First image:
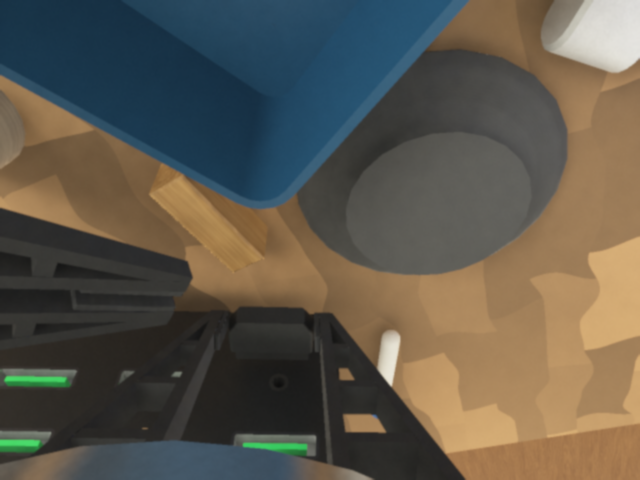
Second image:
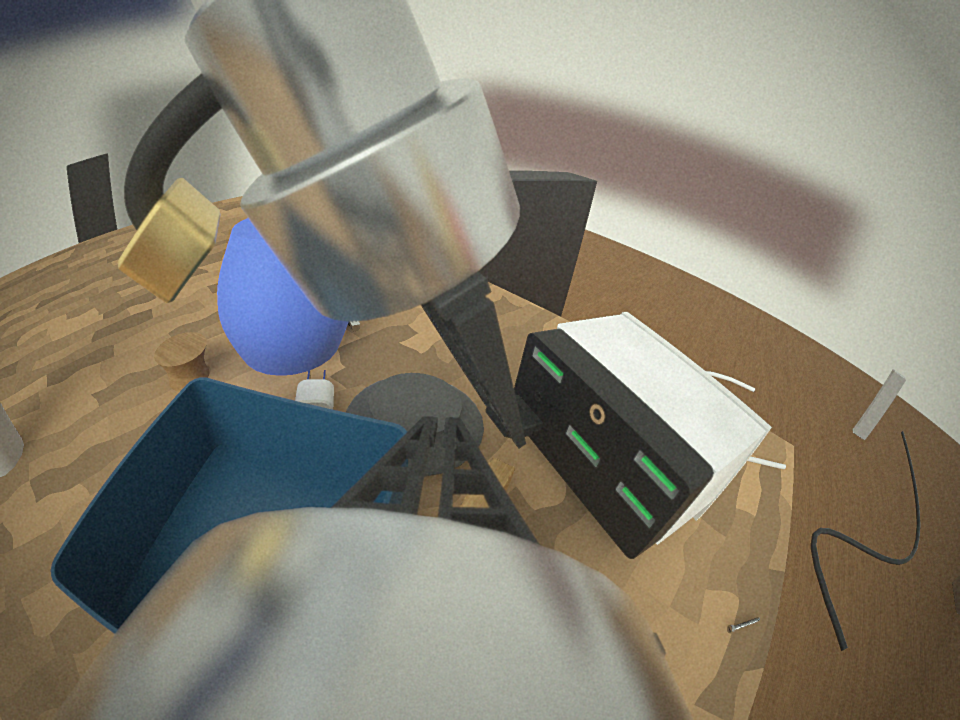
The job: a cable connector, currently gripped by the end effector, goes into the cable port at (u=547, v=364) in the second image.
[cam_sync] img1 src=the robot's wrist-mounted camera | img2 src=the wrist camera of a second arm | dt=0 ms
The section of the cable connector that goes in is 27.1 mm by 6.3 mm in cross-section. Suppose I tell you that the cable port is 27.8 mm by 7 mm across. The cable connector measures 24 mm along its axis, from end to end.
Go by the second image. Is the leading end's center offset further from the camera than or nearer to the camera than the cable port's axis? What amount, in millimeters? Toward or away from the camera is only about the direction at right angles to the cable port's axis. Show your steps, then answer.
The second image: leading end at (529, 412), cable port at (547, 364)
The first image: leading end at (272, 352), cable port at (275, 445)
Let g be the gap along the axis, d the offset away from the second image's camera, and s the offset downward in the second image
s ≈ 24.6 mm
In the second image it looks 16.9 mm out along the axis: 0.79 g + 0.61 d - 0.04 s = 16.9
In the first image it looks 0.2 mm across the axis (right is positive): 0.74 d - 0.67 s = 0.2
Solving: g = 5.2 mm, d = 22.5 mm
So: further, 22.5 mm

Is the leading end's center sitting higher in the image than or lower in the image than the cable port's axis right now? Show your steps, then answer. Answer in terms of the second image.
Leading end at (529, 412), cable port at (547, 364)
Gap along the axis ≈ 5.5 mm
Pushed straight in, it lands at (536, 409)
Its miss has a component of 41.3 px toward the bottom of the picture
Scale that way ≈ 1.68 px/mm
Offset = 41.3 / 1.68 = 24.6 mm
So: lower

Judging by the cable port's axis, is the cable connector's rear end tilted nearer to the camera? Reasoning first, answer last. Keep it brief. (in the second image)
Leading end at (529, 412)
20 mm back along its center line: (502, 418)
If it were straight, that would be at (501, 419)
The difference has a component of 0.9 px nearer to the camera
At about 0.84 px/mm, that's 0.9 / 0.84 = 1.1 mm
Its rear end leans asin(1.1 / 20) = 3° that way, so its leading end points further from the camera
So: yes
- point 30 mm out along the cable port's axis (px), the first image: (273, 399)
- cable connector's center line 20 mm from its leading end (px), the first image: (271, 322)
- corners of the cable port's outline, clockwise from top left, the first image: (235, 434), (316, 435), (316, 456), (232, 454)
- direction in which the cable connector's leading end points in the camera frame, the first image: [-0.04, 0.69, 0.72]
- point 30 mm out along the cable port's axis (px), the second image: (503, 374)
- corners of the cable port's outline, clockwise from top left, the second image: (535, 346), (563, 373), (560, 383), (532, 355)
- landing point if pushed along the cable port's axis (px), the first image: (273, 360)

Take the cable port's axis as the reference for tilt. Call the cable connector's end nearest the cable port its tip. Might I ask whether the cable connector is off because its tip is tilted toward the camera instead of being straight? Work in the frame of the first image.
No

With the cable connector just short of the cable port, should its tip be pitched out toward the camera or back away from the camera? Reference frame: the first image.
Out toward the camera
